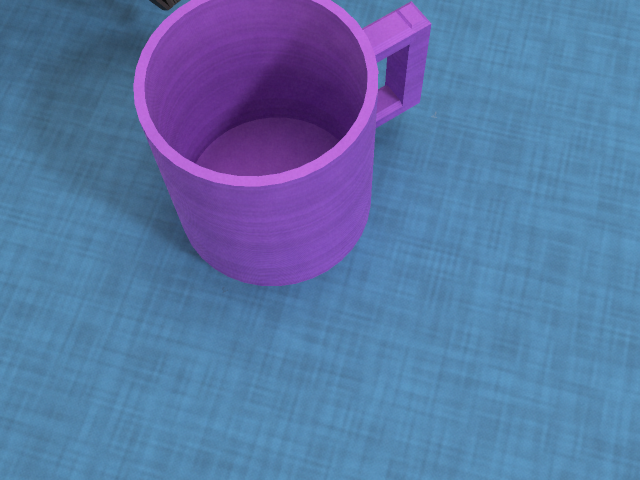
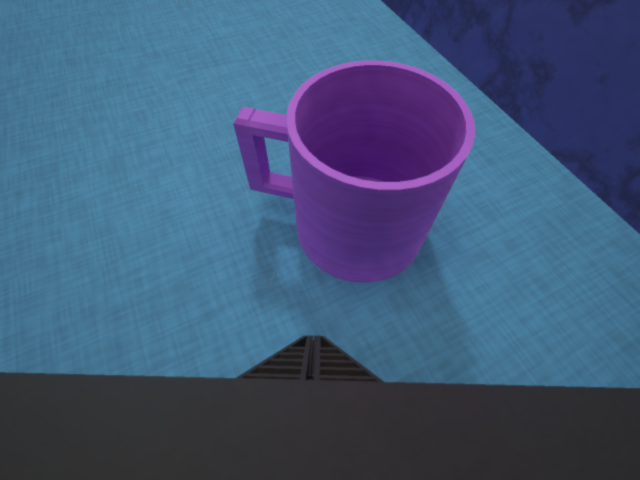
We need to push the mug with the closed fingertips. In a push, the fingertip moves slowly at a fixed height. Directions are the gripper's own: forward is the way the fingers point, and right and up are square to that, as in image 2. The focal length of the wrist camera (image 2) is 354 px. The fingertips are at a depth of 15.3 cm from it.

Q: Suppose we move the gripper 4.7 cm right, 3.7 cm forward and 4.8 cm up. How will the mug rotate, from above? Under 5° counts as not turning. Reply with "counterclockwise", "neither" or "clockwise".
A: counterclockwise
